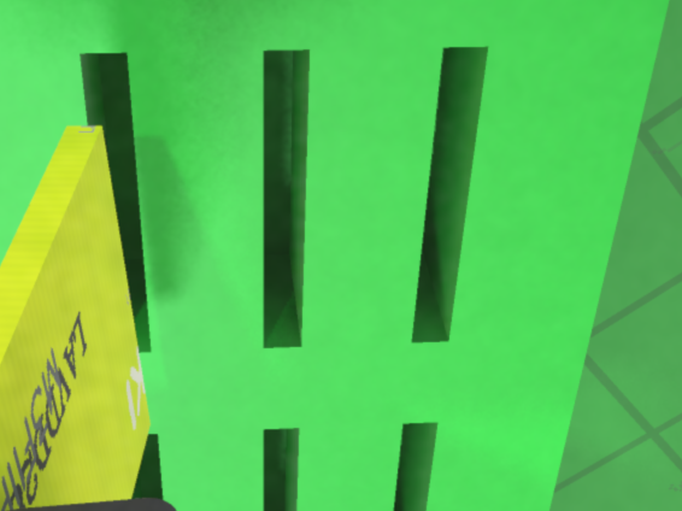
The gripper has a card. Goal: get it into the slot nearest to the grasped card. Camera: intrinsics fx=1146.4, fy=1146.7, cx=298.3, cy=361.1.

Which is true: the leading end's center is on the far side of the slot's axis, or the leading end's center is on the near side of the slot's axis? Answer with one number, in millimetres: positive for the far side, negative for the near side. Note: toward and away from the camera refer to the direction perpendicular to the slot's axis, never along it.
0.2
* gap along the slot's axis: 8.1 mm
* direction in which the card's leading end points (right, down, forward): [0.08, -0.64, 0.76]
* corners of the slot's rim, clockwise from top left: (79, 53), (127, 52), (151, 352), (112, 353)
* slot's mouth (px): (119, 217)
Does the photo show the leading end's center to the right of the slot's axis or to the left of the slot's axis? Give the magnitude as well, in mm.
0.0 mm
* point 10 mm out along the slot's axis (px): (113, 302)
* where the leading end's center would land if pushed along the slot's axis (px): (118, 220)
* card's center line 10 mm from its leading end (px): (79, 388)
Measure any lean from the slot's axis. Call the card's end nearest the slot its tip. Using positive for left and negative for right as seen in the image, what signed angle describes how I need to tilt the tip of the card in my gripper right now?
9°
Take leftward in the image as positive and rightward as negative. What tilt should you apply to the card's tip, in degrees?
9°
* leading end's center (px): (113, 288)
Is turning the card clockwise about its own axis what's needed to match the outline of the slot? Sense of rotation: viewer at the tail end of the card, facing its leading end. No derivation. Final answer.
yes
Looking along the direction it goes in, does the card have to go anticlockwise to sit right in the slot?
No
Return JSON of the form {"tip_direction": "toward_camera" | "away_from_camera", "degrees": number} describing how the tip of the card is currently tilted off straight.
{"tip_direction": "toward_camera", "degrees": 2}
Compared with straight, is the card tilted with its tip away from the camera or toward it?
It's tilted with its tip toward the camera.
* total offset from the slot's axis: 0.2 mm
